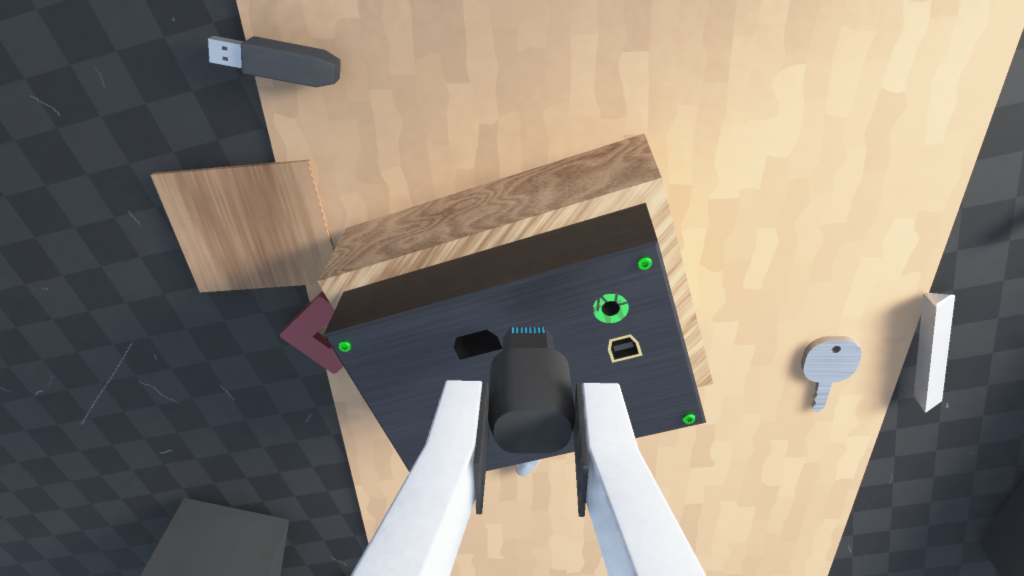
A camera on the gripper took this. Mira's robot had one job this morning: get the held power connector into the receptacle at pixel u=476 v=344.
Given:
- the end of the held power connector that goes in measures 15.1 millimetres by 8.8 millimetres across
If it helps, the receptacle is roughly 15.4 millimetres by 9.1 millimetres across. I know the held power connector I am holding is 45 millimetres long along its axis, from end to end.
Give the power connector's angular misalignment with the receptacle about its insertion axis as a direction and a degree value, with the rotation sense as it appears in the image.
clockwise 19 deg

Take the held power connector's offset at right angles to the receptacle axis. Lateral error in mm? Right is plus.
16 mm

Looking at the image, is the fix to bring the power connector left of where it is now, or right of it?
The fix is to bring it left.

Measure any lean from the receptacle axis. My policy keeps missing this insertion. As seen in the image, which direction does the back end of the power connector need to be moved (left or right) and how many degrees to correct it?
Left, 2 degrees

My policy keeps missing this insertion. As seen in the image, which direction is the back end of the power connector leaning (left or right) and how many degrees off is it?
Right, 2 degrees

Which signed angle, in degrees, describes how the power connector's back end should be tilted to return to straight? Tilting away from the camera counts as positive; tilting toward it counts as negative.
+8°

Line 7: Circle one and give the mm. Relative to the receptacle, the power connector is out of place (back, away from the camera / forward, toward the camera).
Forward, toward the camera, 13 mm

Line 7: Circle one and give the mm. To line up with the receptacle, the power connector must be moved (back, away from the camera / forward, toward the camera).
Back, away from the camera, 13 mm

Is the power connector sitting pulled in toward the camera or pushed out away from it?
Pulled in toward the camera, 13 mm.
